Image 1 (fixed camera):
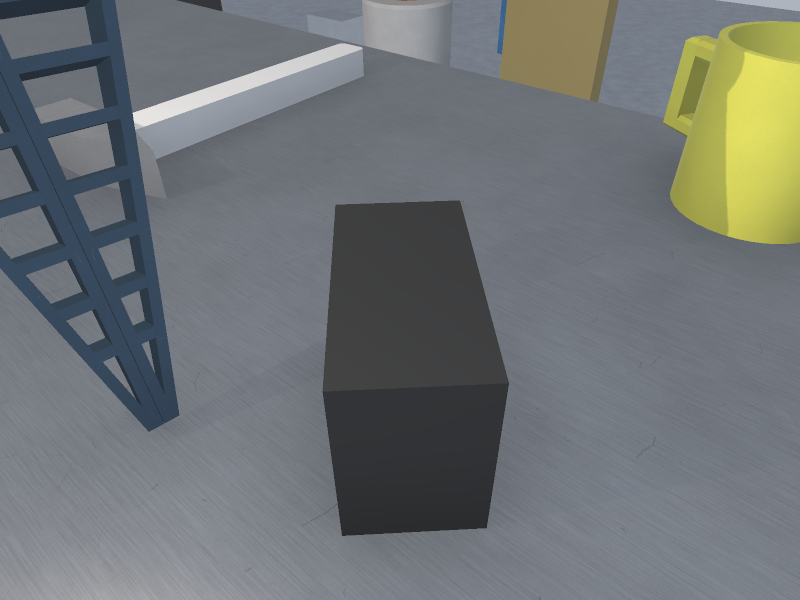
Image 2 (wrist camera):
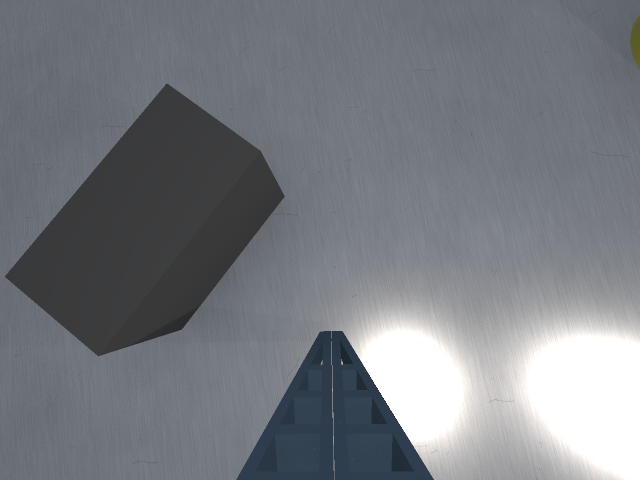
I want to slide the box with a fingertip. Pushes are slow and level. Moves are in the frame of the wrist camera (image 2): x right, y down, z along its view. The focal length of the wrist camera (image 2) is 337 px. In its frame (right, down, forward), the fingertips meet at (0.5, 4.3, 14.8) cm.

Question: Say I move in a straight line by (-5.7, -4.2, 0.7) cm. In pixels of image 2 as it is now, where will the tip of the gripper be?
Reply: (206, 242)

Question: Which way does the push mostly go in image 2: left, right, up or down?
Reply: left

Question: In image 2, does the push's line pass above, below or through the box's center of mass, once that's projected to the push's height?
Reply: Through it

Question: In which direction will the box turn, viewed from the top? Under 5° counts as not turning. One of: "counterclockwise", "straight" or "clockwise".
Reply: straight
